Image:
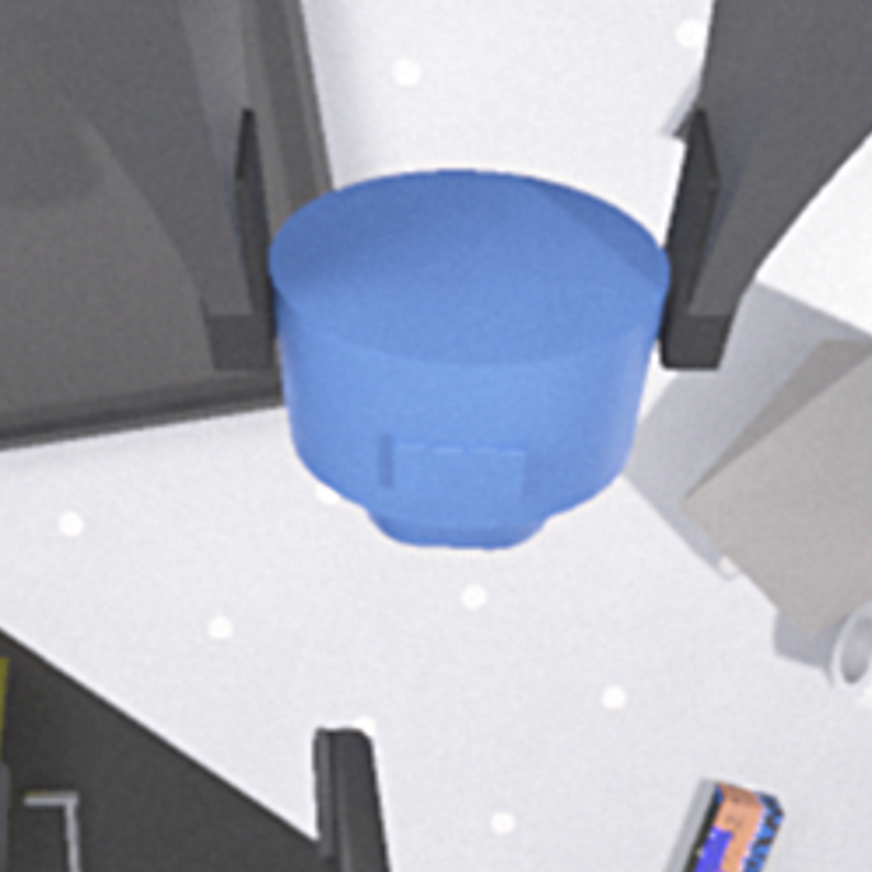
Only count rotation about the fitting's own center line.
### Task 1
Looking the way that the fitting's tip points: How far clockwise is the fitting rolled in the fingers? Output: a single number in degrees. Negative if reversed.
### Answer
4
